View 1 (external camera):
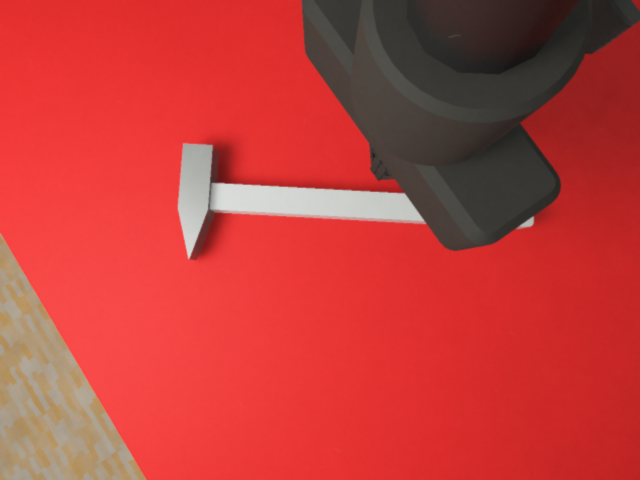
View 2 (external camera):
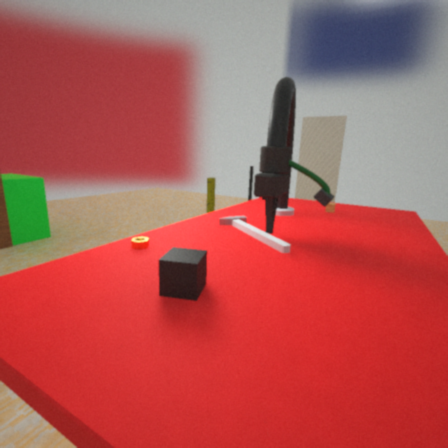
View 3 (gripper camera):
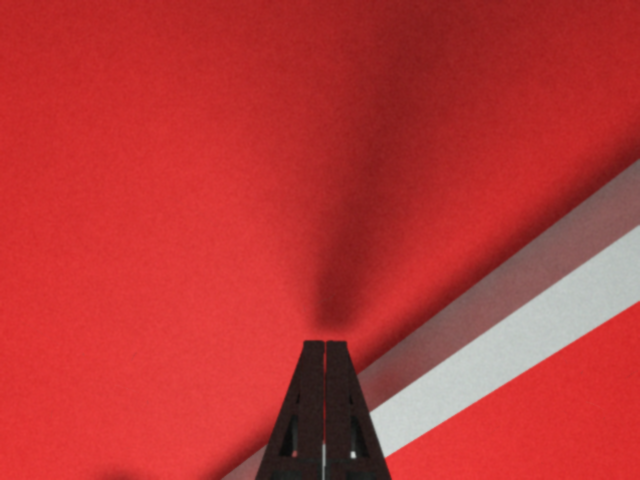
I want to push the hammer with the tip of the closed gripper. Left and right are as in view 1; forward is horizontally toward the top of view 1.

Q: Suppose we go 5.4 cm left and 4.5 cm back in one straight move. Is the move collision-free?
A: No
